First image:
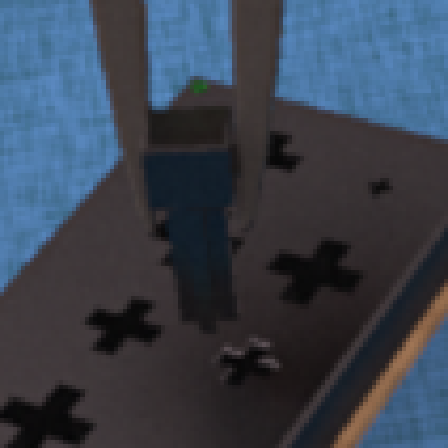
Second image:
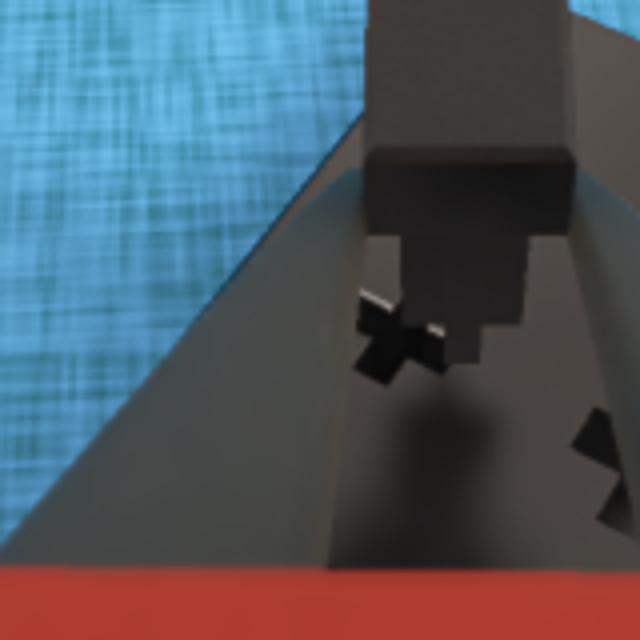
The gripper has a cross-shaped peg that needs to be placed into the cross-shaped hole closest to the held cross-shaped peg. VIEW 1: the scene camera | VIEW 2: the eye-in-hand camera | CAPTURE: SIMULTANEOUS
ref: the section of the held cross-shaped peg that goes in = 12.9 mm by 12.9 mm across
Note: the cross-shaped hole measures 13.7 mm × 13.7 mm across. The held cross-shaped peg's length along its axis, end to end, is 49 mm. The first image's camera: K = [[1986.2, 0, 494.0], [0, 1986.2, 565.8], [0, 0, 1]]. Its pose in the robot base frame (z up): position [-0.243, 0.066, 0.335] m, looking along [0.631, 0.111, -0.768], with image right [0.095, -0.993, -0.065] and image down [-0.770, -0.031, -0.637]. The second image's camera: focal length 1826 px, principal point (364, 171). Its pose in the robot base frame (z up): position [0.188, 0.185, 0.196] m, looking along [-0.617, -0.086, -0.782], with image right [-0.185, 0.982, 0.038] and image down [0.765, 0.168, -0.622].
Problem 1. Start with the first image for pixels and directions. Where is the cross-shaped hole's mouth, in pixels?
(245, 363)
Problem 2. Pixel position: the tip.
(210, 318)
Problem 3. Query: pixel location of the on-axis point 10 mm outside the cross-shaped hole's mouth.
(238, 331)
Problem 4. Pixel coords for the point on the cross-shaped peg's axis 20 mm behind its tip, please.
(200, 242)
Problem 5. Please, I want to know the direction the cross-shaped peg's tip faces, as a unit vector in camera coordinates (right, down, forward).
[0.01, 0.75, 0.66]
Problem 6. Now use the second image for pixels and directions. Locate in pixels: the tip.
(461, 311)
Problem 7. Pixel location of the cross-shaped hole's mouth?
(399, 331)
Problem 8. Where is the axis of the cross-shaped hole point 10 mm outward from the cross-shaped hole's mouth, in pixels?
(404, 281)
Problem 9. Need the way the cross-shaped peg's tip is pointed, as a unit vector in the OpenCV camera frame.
[0.03, 0.50, 0.87]
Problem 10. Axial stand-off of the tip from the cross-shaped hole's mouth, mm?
10.7 mm
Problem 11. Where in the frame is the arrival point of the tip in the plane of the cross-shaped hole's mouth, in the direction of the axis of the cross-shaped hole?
(454, 364)
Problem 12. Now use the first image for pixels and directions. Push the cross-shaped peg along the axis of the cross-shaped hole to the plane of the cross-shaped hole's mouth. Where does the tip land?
(218, 353)
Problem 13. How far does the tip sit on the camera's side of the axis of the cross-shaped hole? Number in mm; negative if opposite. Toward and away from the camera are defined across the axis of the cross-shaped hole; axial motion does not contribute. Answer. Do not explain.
-5.2
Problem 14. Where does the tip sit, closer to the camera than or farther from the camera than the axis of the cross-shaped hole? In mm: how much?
5.2 mm farther
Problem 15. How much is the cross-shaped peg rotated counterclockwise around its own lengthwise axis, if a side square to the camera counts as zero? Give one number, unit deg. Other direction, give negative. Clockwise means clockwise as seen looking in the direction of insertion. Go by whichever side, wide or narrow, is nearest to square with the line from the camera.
-6.2
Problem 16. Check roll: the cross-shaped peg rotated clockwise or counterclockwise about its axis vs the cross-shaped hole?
counterclockwise
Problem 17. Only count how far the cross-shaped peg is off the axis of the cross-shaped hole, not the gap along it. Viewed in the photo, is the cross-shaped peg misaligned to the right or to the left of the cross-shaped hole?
Left
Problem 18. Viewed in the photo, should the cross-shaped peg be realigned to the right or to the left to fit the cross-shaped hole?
Right
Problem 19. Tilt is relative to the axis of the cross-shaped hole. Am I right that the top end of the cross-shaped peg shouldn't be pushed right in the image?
Yes
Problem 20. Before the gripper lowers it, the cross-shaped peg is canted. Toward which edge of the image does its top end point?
Right
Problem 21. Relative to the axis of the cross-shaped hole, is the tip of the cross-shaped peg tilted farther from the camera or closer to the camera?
closer
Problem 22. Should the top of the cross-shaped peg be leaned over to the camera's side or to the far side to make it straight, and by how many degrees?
To the camera's side, 7.8 degrees.
